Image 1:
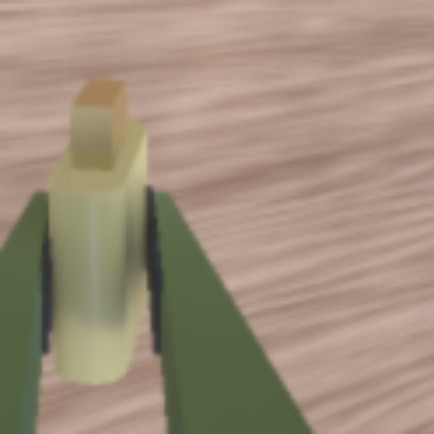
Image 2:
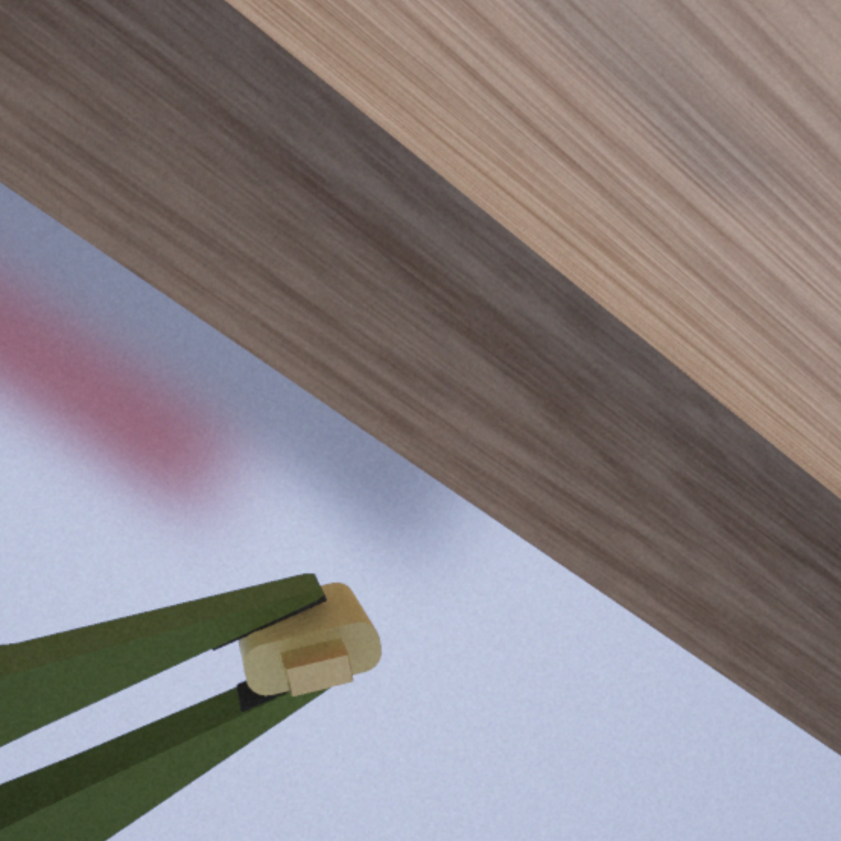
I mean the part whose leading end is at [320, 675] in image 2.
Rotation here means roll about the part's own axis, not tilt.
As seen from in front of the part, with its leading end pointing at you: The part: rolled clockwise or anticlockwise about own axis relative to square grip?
clockwise
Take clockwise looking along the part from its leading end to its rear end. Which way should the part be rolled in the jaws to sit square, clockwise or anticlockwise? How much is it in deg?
anticlockwise, 11 deg
